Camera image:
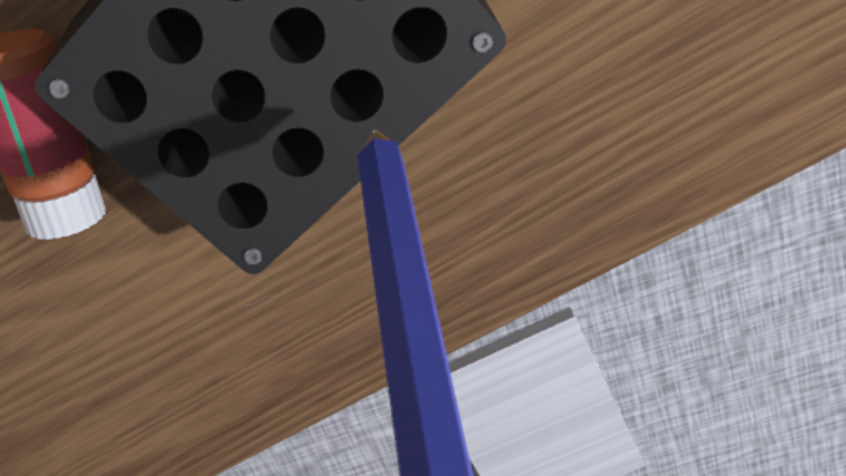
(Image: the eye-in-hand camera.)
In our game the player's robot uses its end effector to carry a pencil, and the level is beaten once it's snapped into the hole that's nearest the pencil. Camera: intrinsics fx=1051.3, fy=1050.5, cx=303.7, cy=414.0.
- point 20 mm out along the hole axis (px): (361, 123)

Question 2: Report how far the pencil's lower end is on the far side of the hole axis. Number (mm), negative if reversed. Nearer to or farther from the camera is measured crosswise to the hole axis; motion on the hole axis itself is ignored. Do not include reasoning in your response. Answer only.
-1.8

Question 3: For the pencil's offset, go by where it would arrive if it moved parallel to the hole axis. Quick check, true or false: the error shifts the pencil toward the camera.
True
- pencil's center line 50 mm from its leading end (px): (392, 227)
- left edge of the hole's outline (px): (330, 101)
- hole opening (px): (356, 95)
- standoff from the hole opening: 31.3 mm
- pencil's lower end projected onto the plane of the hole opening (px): (366, 86)

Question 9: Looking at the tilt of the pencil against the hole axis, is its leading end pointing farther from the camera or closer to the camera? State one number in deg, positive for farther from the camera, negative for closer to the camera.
0

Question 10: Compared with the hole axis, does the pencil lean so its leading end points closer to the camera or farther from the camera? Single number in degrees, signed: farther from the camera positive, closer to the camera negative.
0
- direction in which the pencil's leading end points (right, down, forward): [-0.01, -0.59, 0.81]

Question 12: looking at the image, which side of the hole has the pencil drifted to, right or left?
right

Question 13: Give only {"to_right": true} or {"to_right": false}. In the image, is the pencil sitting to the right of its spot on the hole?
{"to_right": true}
